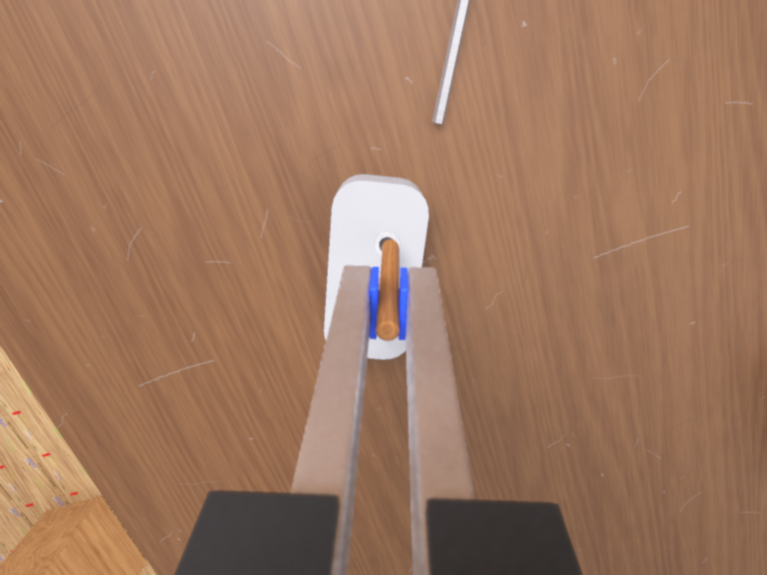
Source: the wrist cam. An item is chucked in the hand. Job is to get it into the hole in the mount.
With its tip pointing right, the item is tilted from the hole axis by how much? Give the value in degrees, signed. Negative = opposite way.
2

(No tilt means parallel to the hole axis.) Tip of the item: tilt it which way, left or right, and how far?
2° to the left

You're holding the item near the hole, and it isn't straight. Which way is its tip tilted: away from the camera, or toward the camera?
toward

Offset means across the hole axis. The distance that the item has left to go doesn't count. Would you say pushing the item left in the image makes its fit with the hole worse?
No

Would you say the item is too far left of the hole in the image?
No

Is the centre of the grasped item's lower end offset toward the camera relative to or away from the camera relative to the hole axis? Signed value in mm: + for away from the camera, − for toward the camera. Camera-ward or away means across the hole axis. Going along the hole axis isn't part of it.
-1

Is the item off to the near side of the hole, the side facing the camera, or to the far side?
near
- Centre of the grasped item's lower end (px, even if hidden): x=390, y=246
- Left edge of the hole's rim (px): x=378, y=245
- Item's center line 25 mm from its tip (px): x=389, y=274
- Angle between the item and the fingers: 0°
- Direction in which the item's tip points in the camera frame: [0.03, -0.47, 0.88]
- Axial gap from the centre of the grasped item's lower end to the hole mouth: 7 mm
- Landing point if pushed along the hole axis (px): x=390, y=242
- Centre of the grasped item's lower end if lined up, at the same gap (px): x=387, y=249
